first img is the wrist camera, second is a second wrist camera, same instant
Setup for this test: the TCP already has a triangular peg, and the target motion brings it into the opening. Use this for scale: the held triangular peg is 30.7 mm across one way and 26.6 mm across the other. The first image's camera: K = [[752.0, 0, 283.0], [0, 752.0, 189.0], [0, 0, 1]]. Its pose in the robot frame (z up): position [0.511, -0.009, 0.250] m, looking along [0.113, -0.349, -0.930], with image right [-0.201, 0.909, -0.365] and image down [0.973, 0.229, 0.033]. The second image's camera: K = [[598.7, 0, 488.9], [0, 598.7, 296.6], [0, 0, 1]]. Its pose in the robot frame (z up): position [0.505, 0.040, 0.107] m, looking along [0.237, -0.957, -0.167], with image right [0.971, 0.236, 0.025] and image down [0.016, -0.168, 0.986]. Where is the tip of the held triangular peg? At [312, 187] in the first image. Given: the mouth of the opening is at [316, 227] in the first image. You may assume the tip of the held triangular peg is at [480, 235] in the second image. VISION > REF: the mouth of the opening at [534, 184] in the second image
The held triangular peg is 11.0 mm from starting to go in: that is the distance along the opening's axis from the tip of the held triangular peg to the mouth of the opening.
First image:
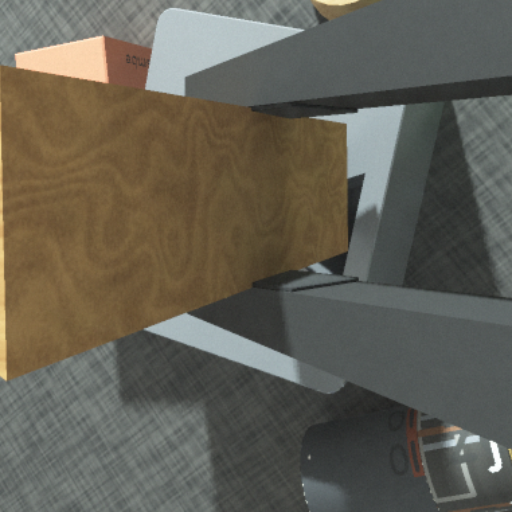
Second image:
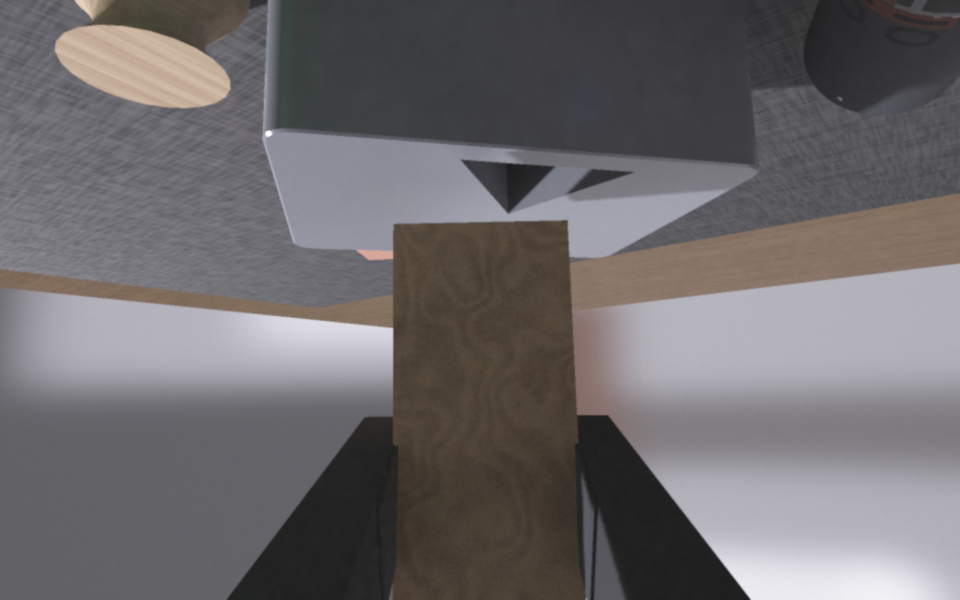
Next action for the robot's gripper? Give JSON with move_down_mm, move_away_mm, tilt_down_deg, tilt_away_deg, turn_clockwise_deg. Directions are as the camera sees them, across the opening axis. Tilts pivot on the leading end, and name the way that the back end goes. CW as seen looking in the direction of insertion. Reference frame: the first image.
{"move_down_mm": 10.2, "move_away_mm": 4.8, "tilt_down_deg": 0, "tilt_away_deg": 0, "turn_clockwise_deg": 13}
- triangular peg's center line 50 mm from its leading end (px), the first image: [222, 195]
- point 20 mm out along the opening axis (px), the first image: [288, 234]
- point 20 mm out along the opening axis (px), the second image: [538, 283]
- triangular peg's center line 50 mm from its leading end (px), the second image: [487, 510]
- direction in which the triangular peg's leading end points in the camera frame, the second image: [-0.02, -0.99, 0.17]
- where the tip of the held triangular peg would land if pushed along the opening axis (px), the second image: [479, 180]
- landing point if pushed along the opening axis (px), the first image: [326, 186]
